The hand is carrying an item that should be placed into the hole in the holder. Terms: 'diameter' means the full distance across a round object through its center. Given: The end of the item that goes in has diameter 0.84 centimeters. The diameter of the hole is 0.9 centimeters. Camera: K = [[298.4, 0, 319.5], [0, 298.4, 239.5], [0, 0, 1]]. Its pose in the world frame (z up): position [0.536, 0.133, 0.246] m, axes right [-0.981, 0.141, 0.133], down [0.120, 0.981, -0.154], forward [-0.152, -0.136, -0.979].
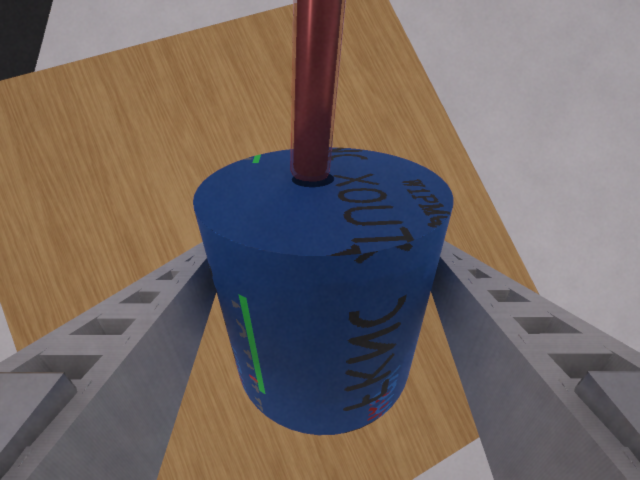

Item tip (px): (309, 174)
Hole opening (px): (313, 178)
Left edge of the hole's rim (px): (291, 179)
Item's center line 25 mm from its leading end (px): (317, 32)
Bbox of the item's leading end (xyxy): [292, 168, 327, 181]
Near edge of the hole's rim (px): (313, 187)
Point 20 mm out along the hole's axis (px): (310, 69)
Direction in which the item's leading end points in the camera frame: [-0.07, 0.83, 0.55]
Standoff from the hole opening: 0 mm
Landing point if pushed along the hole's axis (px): (309, 176)
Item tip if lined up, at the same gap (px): (312, 176)
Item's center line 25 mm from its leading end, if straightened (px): (305, 31)
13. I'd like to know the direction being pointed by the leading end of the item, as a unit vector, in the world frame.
[0.09, 0.73, -0.68]
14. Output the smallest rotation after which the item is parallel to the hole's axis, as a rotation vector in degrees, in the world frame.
[1, 3, 3]
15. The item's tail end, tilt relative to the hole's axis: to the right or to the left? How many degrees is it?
Right, 5°
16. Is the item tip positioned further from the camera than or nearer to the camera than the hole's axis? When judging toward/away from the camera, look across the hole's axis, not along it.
Further
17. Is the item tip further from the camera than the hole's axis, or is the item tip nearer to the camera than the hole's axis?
Further
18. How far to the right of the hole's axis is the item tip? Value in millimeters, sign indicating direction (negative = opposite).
-1
